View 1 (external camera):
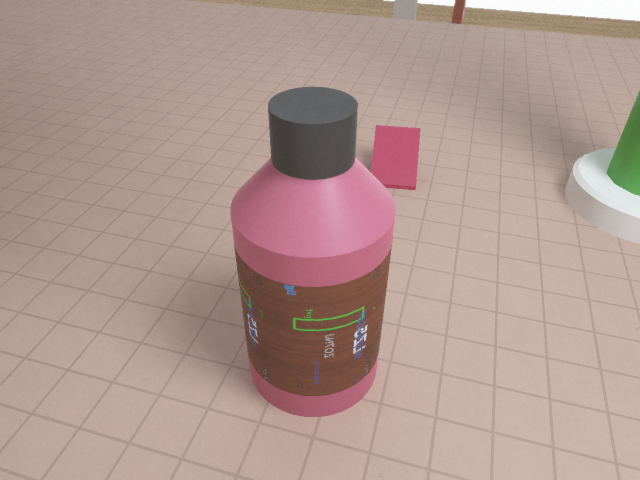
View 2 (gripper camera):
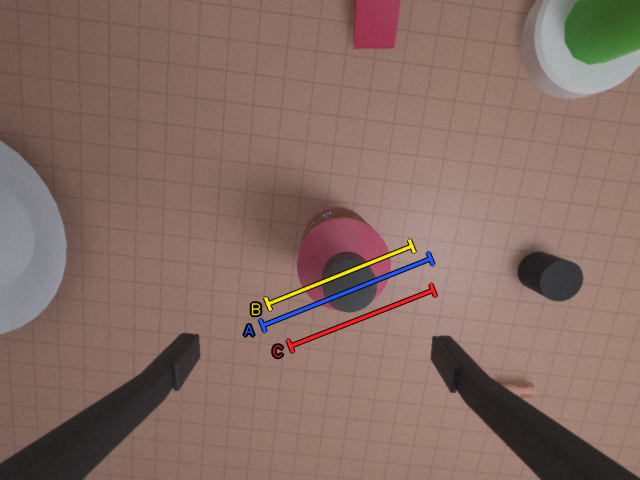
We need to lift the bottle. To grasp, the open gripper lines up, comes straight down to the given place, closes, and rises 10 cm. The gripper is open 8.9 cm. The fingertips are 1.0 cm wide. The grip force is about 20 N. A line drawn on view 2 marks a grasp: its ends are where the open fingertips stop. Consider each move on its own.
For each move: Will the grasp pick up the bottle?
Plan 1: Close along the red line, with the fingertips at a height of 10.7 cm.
No
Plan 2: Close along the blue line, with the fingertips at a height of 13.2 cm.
No
